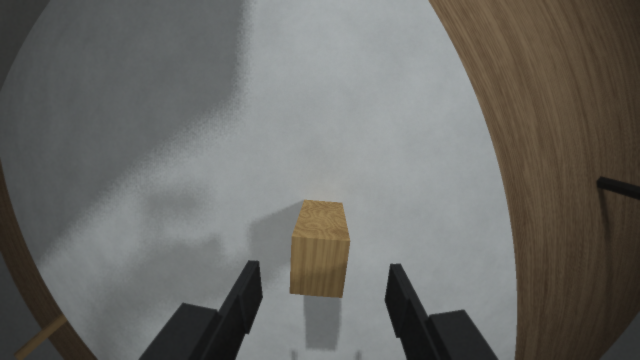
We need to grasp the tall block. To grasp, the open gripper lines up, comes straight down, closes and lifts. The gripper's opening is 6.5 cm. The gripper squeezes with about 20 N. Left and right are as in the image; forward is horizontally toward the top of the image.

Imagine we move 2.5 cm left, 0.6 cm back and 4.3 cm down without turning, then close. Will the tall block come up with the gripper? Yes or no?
No

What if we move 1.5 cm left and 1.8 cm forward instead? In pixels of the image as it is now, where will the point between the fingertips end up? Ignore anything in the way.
[293, 251]

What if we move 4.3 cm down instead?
[324, 247]
